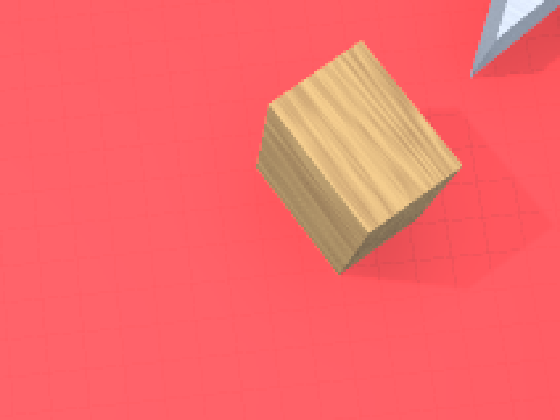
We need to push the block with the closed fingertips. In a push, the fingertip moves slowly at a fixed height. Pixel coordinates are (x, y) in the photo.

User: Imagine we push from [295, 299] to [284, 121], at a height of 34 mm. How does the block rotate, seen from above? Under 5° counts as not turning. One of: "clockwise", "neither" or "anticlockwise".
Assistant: clockwise
